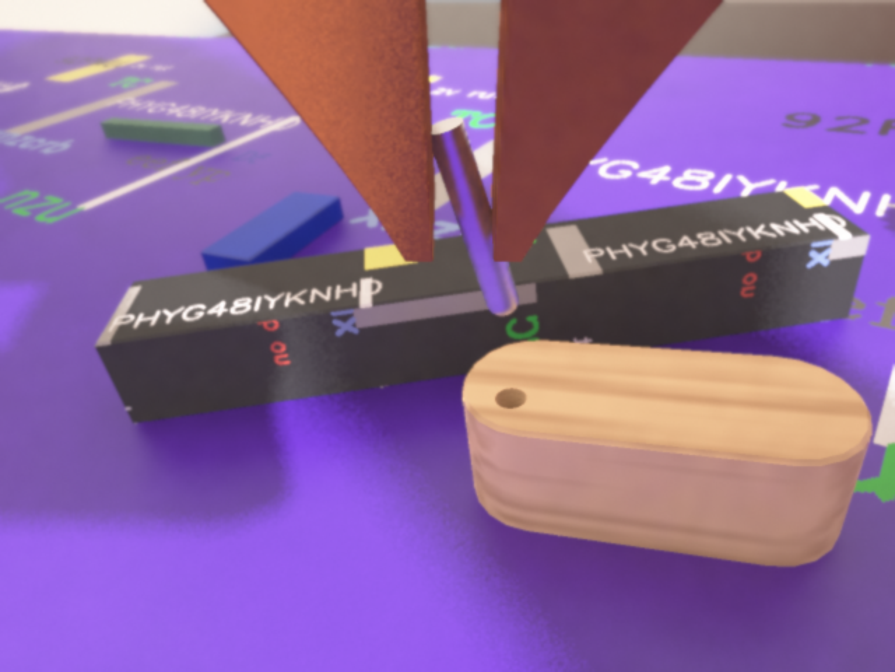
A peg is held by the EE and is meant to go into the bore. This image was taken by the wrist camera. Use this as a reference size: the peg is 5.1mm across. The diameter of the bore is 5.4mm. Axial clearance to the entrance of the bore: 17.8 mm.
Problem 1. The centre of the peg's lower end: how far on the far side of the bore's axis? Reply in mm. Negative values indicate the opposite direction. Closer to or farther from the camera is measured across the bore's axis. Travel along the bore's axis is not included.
-1

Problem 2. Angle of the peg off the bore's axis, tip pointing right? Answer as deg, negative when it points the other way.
12
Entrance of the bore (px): (510, 398)
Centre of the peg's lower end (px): (506, 312)
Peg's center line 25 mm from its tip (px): (456, 161)
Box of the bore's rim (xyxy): [495, 388, 526, 408]
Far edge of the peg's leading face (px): (506, 307)
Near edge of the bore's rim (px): (511, 408)
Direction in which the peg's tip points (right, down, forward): [0.30, 0.78, 0.54]
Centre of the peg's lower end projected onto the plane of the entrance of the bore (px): (513, 401)
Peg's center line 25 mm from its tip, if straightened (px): (494, 153)
